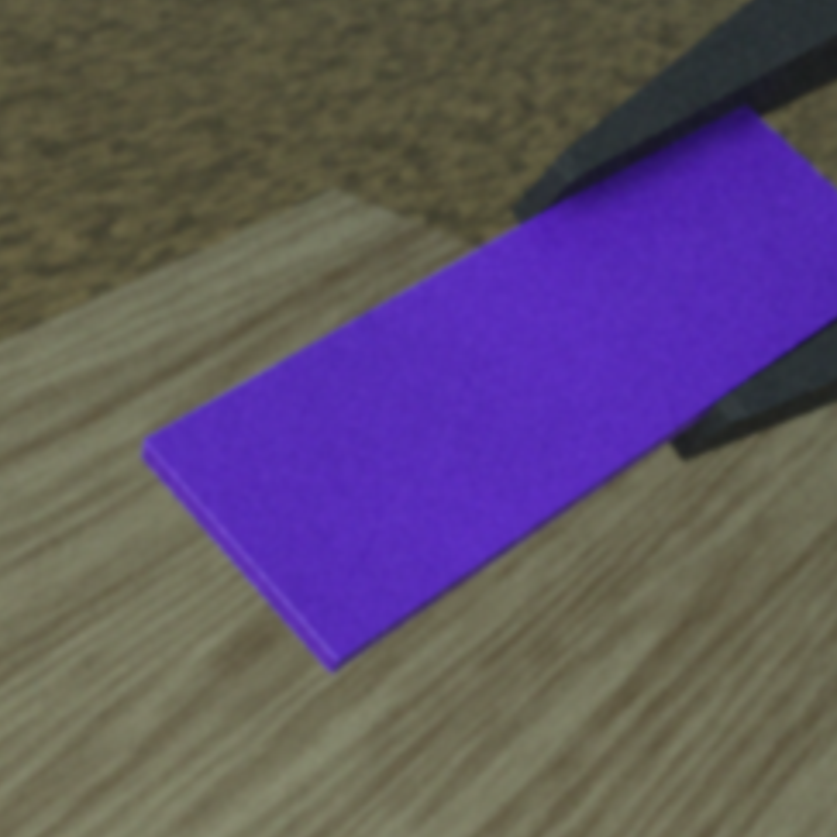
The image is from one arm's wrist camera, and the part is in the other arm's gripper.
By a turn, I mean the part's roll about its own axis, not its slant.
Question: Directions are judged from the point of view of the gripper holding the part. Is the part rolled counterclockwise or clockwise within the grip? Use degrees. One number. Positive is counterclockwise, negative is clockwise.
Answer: -14
